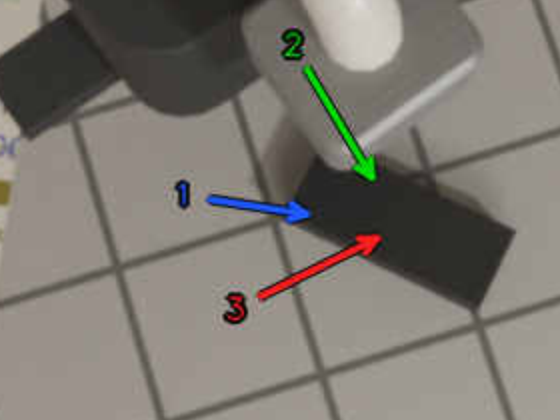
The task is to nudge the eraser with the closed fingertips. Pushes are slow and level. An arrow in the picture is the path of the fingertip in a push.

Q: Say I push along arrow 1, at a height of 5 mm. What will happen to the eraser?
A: It slides along with almost no turn.
